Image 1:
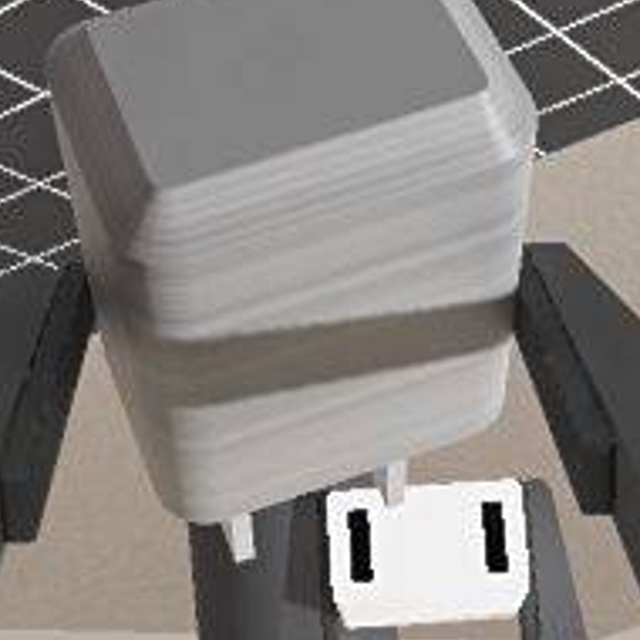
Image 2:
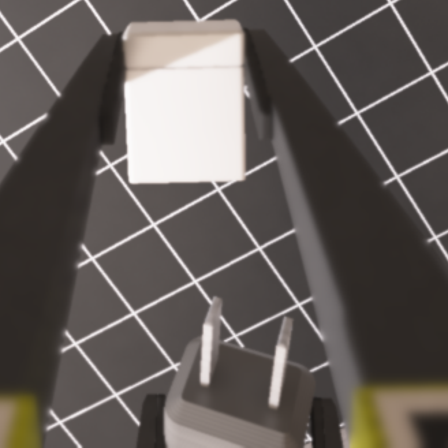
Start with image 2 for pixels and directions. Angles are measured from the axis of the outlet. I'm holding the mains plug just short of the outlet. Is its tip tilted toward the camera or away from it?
Toward the camera.
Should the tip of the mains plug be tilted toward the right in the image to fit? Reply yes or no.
no
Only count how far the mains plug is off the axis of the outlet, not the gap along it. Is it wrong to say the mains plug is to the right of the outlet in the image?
No
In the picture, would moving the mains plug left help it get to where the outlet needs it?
Yes
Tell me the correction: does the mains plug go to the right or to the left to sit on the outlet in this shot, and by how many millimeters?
To the left, 10 millimeters
